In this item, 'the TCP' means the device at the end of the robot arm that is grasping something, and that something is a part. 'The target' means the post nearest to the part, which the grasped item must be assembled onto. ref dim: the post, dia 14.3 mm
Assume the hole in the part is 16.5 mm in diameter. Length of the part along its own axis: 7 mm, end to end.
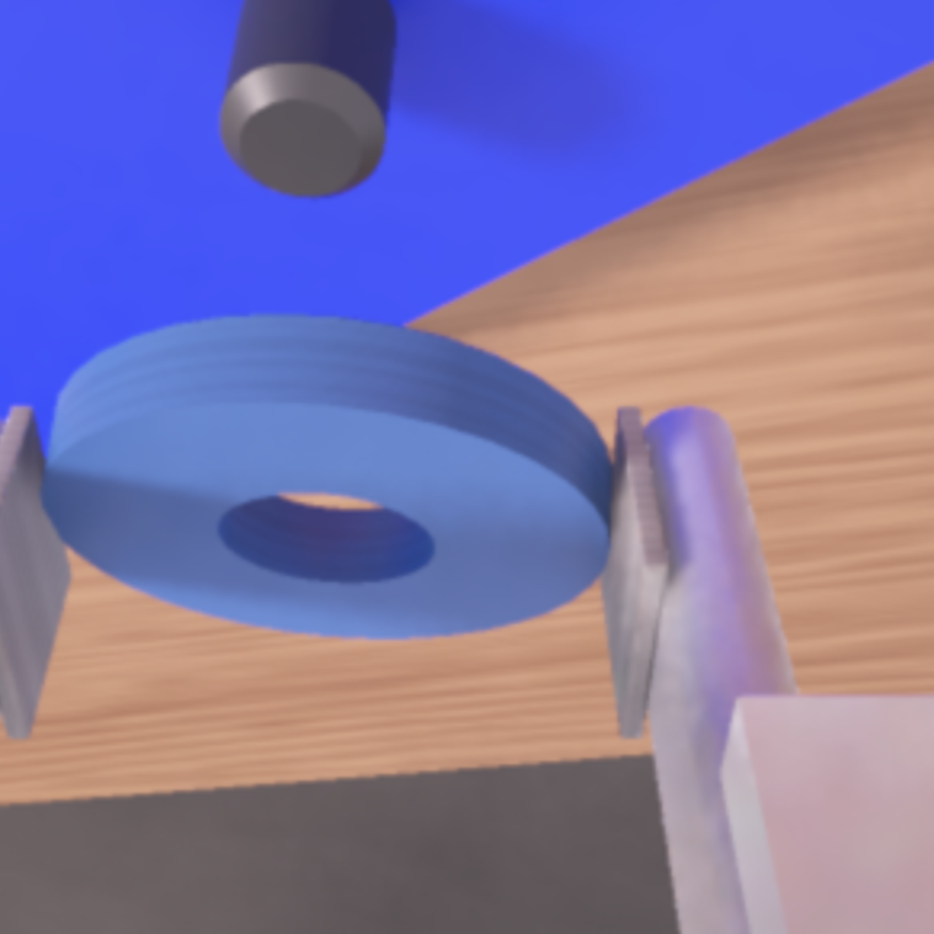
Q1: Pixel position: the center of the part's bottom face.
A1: [335, 462]
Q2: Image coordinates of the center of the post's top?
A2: [300, 150]
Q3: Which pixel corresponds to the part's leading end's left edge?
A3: [57, 427]
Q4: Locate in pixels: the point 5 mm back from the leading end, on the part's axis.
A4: [328, 521]
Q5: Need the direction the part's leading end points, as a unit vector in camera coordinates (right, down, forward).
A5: [0.07, -0.92, 0.38]
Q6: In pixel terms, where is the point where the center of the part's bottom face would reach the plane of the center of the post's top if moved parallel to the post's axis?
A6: [362, 209]
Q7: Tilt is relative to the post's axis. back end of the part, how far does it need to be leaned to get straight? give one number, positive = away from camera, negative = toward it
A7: -11.4°
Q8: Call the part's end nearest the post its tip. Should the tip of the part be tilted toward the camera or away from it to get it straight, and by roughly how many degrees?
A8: Away from the camera, 11.4°
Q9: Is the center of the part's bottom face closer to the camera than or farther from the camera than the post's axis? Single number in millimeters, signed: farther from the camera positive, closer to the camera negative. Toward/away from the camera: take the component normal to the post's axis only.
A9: 5.5
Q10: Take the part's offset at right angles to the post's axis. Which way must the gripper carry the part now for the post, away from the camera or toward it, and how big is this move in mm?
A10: Toward the camera, 5.5 mm.
